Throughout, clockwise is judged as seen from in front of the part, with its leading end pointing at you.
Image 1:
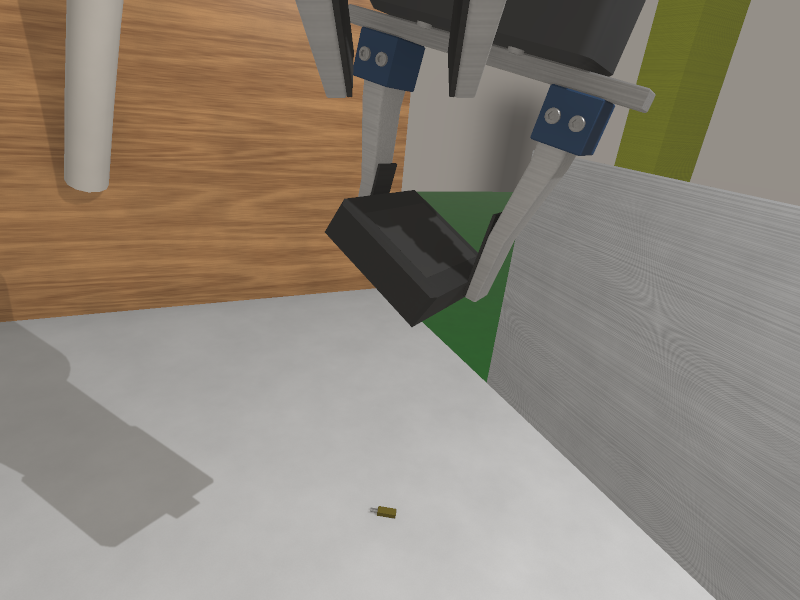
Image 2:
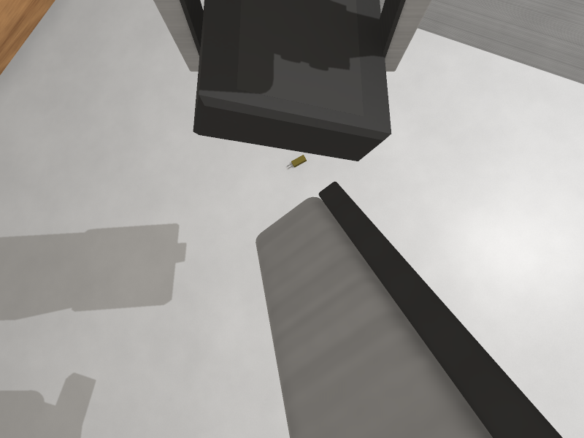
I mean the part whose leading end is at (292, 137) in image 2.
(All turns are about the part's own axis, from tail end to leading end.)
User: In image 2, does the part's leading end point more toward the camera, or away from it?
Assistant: toward

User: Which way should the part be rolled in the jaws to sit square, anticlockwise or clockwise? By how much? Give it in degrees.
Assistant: 20 degrees anticlockwise

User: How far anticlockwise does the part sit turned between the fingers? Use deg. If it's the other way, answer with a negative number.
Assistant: -20
